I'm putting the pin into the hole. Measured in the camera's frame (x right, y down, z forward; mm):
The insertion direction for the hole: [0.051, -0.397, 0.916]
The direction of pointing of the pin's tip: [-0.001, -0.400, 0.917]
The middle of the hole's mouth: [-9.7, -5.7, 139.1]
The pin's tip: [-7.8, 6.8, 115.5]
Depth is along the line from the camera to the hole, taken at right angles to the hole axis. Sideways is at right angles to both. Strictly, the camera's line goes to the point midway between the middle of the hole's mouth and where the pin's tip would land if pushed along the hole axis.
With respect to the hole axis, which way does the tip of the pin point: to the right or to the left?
Left

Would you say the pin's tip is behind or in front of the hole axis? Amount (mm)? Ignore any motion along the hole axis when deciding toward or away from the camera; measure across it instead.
Behind, 1.1 mm

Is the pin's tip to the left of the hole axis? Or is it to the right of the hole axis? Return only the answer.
Right
